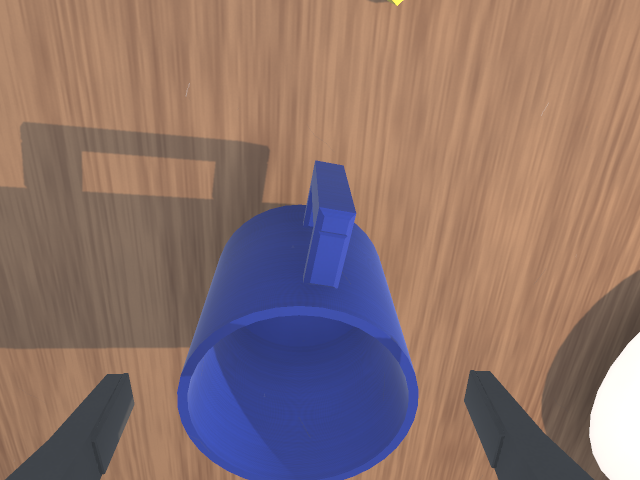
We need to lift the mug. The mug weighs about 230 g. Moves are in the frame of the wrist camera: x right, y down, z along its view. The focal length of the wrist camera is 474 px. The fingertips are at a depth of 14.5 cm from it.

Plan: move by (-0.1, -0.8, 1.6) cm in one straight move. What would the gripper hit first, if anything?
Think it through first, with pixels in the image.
Path of the gripper's tip: (301, 386) to (301, 350)
Height above the table: 9.9 cm to 8.1 cm
Nothing is in the way.
Answer: Nothing

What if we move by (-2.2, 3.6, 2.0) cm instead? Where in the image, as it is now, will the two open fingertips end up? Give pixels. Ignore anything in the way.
(89, 474) and (385, 470)

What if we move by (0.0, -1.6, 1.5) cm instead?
(150, 327) and (452, 326)

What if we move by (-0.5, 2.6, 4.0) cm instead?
(159, 421) and (421, 418)

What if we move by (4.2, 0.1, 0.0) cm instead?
(269, 393) and (600, 390)

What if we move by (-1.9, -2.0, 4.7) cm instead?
(130, 301) and (384, 301)

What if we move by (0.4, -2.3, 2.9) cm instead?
(174, 301) and (453, 300)

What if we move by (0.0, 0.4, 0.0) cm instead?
(131, 402) and (466, 399)
